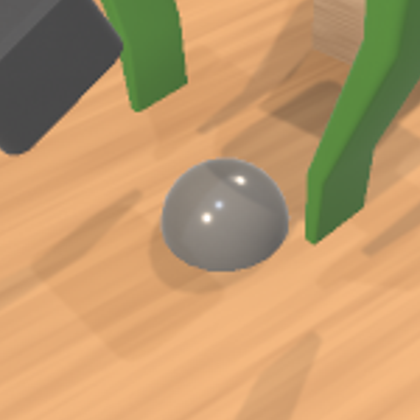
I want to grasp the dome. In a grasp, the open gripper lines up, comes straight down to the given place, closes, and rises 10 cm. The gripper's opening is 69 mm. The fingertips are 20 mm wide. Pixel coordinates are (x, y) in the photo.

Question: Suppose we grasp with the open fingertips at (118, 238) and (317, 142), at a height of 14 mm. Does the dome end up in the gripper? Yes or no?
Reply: No
